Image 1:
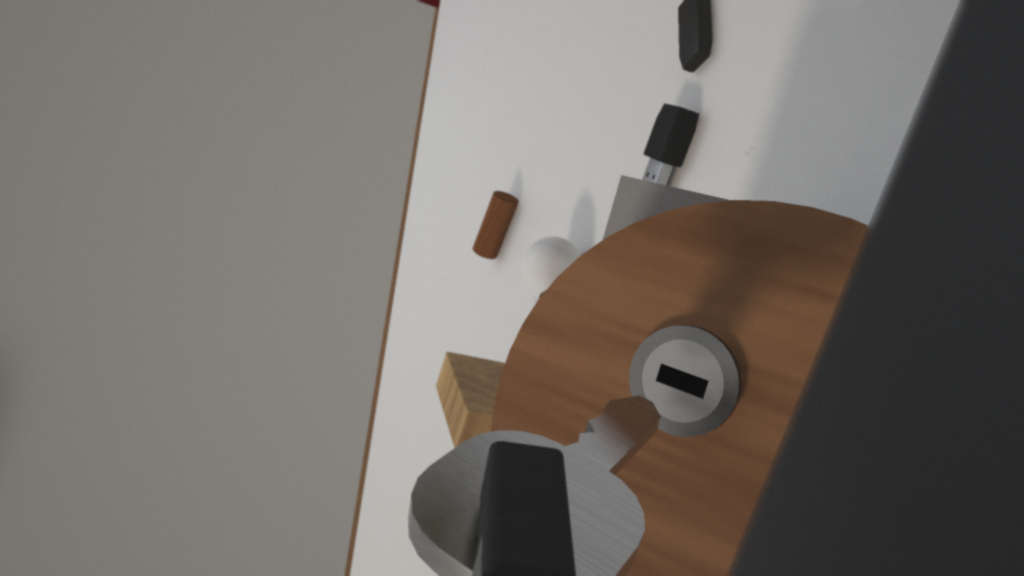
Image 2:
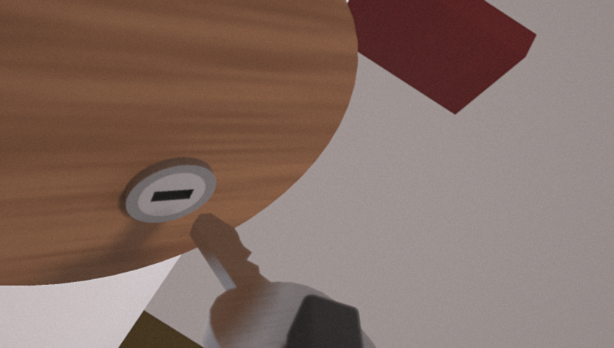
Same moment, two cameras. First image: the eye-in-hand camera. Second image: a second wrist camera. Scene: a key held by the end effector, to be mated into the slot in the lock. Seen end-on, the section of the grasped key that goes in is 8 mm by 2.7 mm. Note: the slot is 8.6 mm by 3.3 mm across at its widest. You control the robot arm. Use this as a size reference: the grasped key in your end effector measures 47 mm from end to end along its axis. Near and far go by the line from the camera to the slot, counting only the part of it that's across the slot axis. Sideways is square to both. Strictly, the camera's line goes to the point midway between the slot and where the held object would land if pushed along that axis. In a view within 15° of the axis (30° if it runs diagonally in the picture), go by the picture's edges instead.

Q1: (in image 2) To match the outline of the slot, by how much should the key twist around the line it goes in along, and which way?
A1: Anticlockwise, 5°.
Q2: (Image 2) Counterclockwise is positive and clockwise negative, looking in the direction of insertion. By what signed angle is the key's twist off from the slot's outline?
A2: -5°
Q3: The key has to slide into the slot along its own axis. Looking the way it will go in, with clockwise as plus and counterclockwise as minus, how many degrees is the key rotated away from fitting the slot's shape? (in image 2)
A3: +5°
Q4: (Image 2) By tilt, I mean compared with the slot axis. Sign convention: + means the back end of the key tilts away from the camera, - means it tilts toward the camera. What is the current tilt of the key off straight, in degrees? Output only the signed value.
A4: -16
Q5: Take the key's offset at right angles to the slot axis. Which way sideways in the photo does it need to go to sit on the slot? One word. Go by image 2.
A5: left
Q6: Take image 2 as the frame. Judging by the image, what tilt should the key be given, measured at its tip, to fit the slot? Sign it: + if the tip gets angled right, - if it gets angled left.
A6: 9°
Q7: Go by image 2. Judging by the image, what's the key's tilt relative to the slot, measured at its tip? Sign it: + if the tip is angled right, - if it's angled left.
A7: -9°
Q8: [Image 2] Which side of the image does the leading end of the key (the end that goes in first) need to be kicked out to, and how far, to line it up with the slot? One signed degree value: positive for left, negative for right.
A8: -9°
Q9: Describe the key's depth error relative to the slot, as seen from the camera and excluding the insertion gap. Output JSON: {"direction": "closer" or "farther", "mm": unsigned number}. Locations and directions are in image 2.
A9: {"direction": "closer", "mm": 2.6}
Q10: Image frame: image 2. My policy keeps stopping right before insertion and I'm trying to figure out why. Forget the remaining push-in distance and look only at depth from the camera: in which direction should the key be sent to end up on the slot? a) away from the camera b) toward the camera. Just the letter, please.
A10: a
